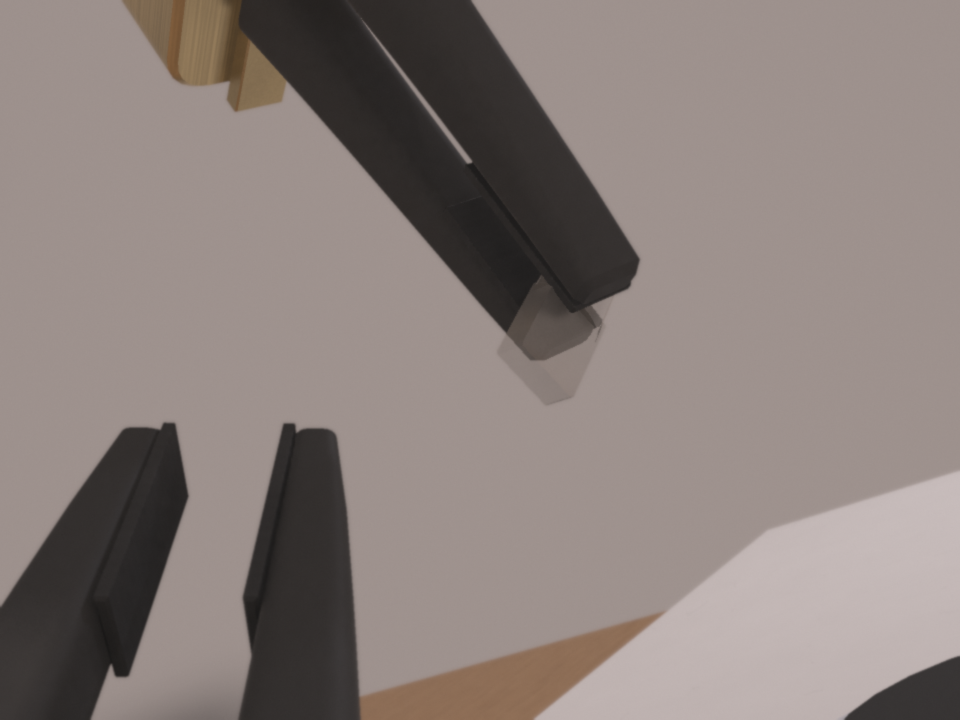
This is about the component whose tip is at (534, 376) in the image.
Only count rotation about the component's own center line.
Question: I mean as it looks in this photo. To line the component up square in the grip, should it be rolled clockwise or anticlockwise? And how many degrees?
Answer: Anticlockwise, 25°

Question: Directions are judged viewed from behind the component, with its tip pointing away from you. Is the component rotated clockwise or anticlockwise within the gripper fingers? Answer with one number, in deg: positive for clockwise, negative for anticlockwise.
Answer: -25
